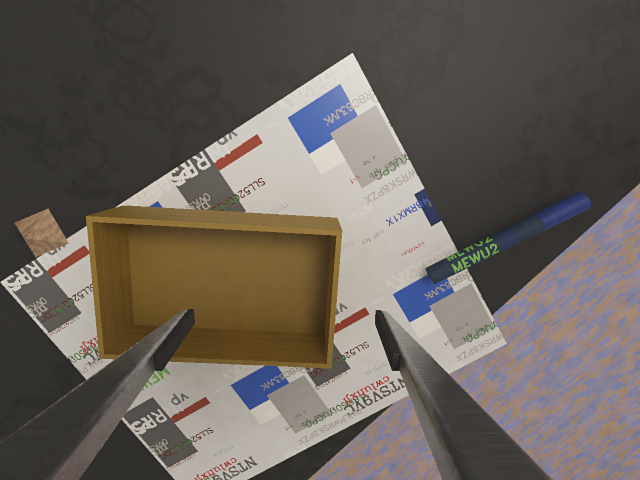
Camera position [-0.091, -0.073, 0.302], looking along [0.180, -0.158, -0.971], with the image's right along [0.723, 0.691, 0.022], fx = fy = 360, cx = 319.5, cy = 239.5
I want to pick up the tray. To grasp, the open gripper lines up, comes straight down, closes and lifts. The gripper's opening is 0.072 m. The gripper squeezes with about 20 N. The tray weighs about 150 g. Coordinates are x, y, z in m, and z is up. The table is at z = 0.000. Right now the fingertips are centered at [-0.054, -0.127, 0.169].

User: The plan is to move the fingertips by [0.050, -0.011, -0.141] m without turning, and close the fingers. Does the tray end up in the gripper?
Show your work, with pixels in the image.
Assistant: Open fingertips: [290, 286] and [378, 287]
Their height above the table: 0.028 m
Way in: clear.
The fingers overlap it by 0.023 m from their tips.
Width at the pads: 0.003 m
Once gripped, the pads press on it head-on.
Weight: about 150 g
Center of mass: [226, 281], 0.088 m horizontally from the middle of where it's gripped
The pads can hold that.
Answer: Yes.
